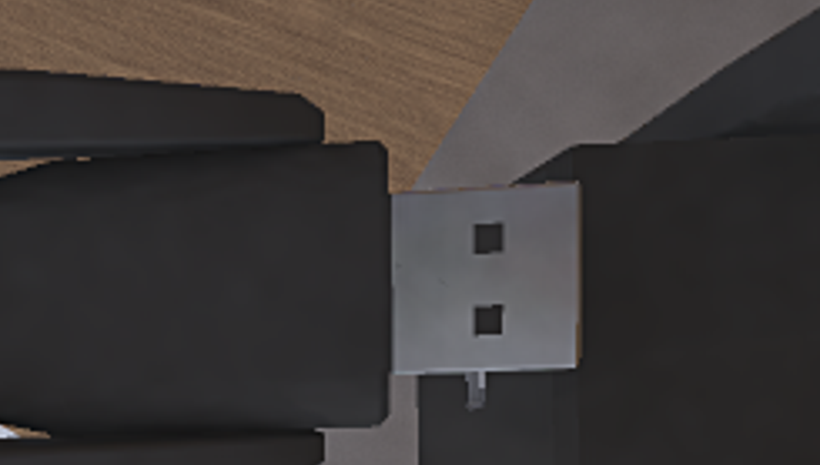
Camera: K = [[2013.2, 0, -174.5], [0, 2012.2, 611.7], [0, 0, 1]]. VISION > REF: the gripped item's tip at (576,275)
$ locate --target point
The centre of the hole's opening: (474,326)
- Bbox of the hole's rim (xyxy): [464, 243, 484, 406]
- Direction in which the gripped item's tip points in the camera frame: [0.97, -0.01, -0.24]
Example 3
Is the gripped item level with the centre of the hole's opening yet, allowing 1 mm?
Yes
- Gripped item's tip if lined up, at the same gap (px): (467,326)
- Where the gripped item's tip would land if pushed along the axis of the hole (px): (585,275)
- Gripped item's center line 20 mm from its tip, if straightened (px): (269,288)
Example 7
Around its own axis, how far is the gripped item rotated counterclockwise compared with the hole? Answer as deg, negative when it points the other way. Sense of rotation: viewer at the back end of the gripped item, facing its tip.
-6
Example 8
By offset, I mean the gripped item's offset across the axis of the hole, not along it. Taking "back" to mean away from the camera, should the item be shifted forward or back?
back
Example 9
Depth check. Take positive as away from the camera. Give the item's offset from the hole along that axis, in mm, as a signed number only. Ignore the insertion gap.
-27.2
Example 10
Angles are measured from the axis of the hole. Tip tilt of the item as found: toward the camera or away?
As found, the tip is tilted 11° toward the camera.
